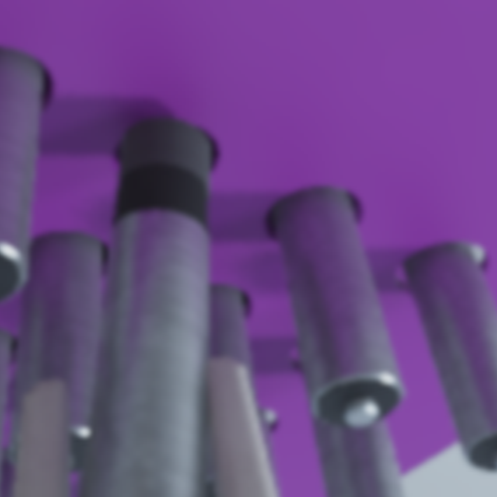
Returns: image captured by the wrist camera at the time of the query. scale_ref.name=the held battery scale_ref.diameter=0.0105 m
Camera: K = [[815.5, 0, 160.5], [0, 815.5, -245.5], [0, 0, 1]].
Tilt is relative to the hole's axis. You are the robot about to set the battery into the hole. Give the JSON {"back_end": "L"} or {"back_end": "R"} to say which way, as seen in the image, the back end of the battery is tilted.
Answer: {"back_end": "L"}
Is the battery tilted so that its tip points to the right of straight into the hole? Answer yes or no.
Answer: yes
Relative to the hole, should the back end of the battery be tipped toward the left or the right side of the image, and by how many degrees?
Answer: Toward the right side, 7 degrees
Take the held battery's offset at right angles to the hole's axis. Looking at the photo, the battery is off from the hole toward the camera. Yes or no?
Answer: Yes
